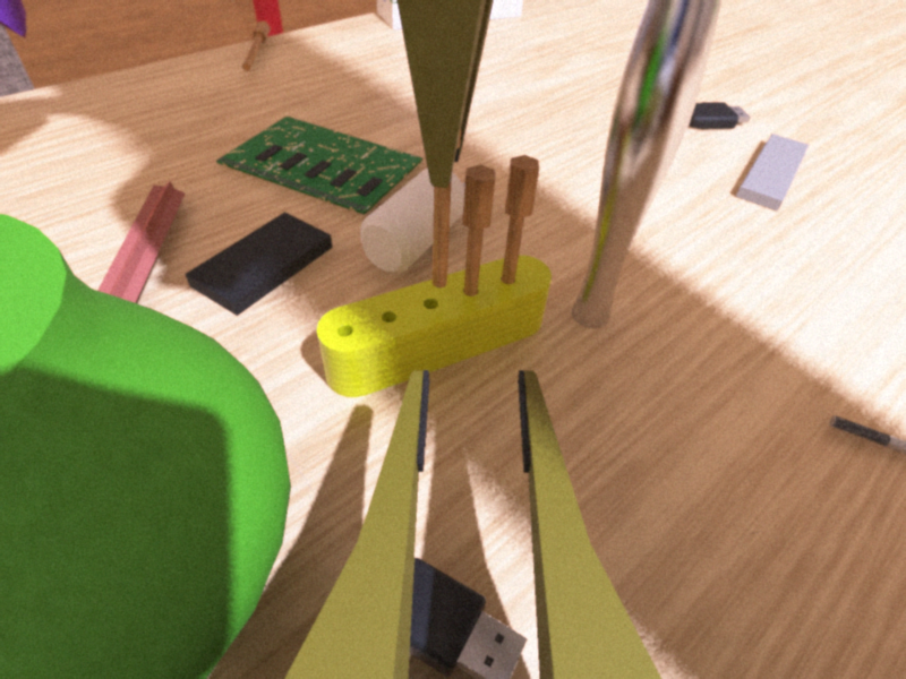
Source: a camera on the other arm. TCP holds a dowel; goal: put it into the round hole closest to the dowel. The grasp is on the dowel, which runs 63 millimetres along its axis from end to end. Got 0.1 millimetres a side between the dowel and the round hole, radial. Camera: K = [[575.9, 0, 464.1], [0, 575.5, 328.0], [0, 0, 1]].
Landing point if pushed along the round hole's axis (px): (439, 302)
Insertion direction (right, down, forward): [-0.05, 0.69, 0.72]

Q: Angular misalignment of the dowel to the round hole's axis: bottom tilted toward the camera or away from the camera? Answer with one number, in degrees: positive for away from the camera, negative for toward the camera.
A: 0
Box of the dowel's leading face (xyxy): [433, 280, 445, 287]
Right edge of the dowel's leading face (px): (445, 284)
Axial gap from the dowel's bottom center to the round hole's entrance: 7.8 mm
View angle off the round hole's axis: 46°
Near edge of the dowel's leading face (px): (439, 287)

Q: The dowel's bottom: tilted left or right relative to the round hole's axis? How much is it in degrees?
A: 0°
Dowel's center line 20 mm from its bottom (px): (441, 231)
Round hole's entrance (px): (431, 303)

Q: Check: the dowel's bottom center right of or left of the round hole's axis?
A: Right

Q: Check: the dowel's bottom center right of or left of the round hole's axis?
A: Right
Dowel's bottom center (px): (439, 283)
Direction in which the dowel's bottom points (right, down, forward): [-0.05, 0.69, 0.72]
